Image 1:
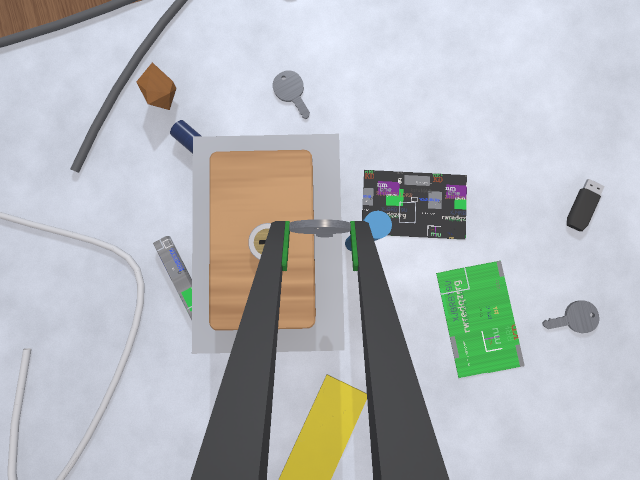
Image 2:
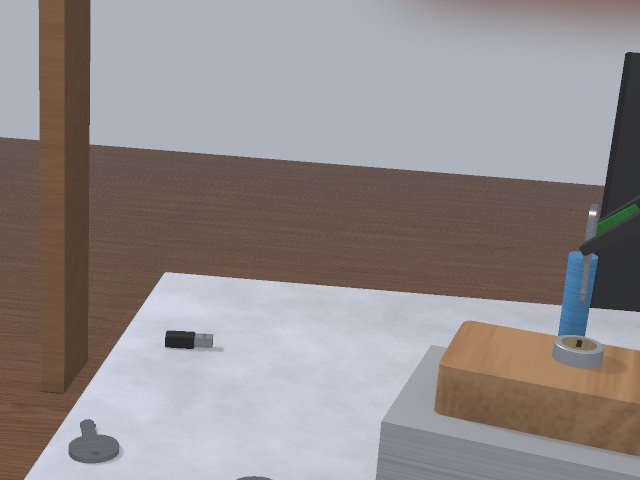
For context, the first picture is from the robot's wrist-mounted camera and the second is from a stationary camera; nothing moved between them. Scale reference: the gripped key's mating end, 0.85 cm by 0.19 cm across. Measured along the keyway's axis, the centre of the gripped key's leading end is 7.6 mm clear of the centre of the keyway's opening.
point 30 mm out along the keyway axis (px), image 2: (589, 274)

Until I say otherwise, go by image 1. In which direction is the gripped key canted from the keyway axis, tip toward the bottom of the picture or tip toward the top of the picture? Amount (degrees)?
1° down

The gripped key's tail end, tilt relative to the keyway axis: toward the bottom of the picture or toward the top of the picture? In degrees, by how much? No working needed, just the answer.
1° up
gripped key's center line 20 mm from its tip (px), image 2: (587, 261)
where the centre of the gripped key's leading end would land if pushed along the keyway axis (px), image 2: (579, 320)
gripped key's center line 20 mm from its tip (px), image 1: (322, 230)
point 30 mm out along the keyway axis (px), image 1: (257, 237)
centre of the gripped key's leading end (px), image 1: (324, 235)
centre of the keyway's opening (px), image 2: (579, 343)
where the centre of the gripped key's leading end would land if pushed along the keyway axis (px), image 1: (324, 236)
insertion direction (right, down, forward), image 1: [0.00, 0.08, 1.00]
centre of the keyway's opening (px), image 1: (267, 242)

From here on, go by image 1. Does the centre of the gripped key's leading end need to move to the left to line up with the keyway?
yes

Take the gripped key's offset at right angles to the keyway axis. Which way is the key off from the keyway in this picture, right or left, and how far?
Right, 30 mm
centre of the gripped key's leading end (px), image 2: (582, 303)

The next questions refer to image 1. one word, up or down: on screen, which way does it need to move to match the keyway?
down

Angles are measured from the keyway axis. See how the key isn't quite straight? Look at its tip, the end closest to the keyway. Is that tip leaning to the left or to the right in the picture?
Right

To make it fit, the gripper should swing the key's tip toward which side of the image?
Left
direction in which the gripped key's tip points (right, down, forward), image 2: [-0.03, 0.94, 0.33]
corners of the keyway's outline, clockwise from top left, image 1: (259, 240), (275, 239), (275, 243), (259, 244)
